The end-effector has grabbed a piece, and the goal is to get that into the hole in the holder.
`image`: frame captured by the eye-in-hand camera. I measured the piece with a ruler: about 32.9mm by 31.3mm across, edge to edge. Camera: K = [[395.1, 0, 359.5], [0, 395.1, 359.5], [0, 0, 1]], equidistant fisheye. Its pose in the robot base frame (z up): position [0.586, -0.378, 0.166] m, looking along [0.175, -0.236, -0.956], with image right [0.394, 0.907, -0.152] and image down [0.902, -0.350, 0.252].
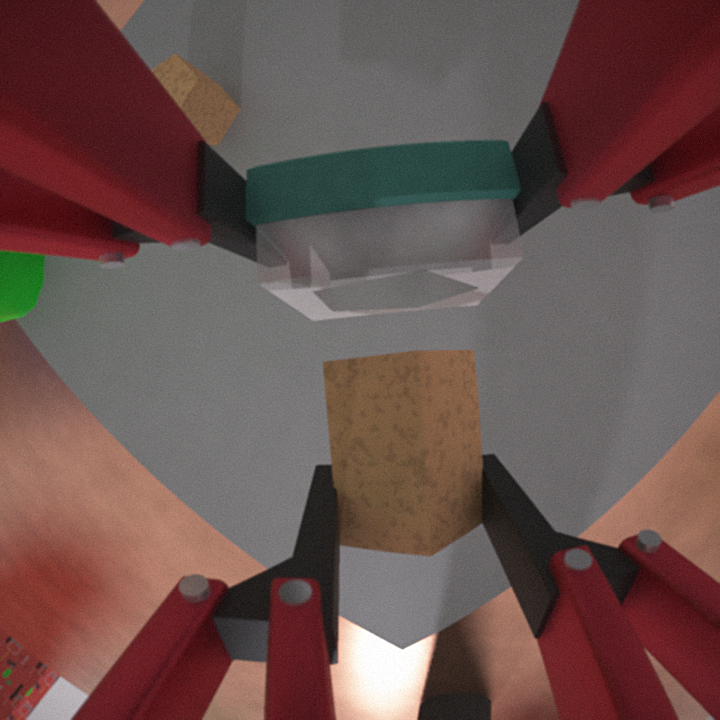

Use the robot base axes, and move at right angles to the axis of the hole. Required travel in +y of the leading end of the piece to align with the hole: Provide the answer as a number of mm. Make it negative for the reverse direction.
0.9
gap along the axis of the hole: 13.8 mm

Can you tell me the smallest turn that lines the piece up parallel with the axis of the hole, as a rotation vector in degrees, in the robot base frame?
[0, 0, 0]

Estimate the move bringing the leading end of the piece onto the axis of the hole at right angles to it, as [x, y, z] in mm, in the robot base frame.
[-0.1, 0.9, 1.2]

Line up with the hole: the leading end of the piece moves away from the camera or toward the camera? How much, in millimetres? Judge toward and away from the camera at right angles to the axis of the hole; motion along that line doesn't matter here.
1.3 mm toward

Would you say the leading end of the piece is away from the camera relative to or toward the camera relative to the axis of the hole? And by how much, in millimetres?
1.3 mm away
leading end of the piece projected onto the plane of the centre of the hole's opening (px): (390, 296)

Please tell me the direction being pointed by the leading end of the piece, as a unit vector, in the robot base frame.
[-0.92, 0.26, -0.29]
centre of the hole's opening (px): (393, 295)
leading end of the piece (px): (396, 357)
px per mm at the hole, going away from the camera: 1.0

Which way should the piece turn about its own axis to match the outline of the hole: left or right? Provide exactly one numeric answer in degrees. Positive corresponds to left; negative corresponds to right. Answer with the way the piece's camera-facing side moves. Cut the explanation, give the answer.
-4.8
